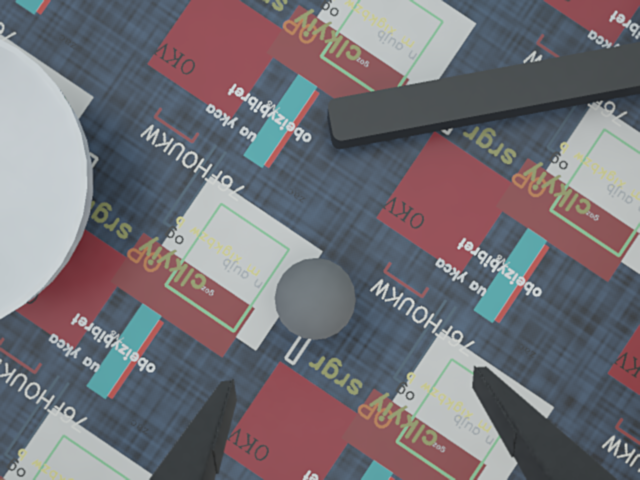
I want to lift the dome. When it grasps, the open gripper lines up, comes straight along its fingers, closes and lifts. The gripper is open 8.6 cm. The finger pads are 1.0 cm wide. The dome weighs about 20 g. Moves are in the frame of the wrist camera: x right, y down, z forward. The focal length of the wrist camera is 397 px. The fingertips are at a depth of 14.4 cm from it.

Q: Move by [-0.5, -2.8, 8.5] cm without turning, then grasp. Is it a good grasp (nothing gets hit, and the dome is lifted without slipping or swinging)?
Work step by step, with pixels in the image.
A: Open fingertips: [257, 284] and [406, 276]
Their height above the table: 1.9 cm
Way in: clear.
The fingers overlap it by 0.8 cm from their tips.
They meet a corner or a slope.
That's too steep for friction to hold.
Answer: No

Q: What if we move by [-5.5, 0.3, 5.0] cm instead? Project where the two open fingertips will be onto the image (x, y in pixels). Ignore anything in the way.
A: [145, 357] and [321, 347]

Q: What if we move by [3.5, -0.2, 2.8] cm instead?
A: [330, 361] and [528, 350]
